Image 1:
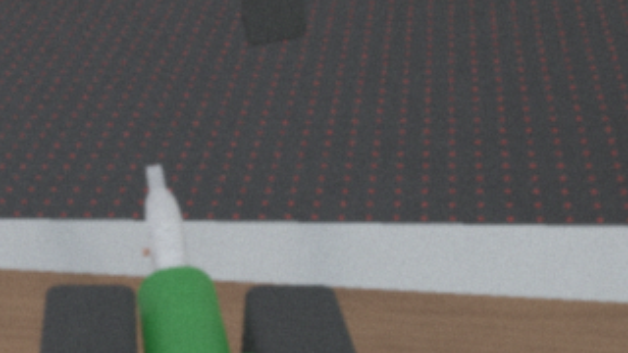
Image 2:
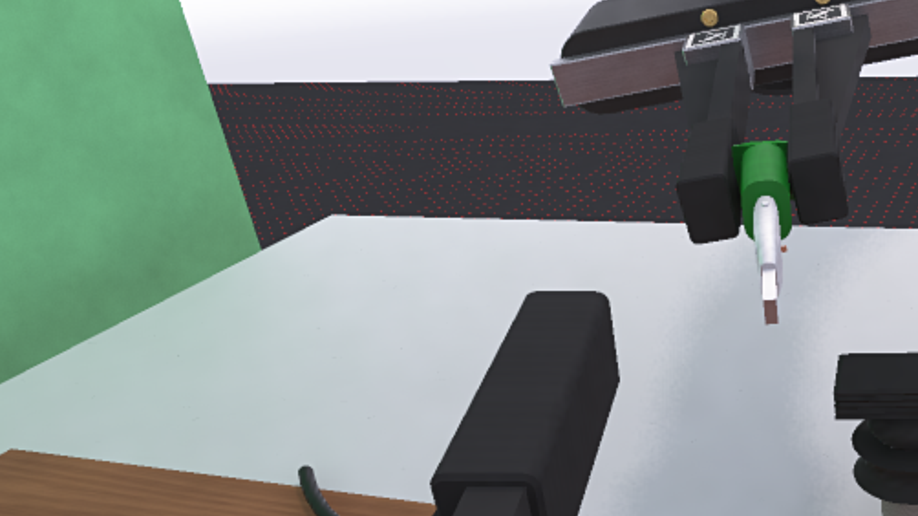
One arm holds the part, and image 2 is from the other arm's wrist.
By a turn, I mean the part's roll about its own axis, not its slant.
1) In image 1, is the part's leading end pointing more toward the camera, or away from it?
Away
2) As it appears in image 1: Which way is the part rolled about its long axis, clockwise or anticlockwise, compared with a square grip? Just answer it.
Anticlockwise
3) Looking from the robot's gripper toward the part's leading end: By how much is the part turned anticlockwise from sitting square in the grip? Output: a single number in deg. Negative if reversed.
8
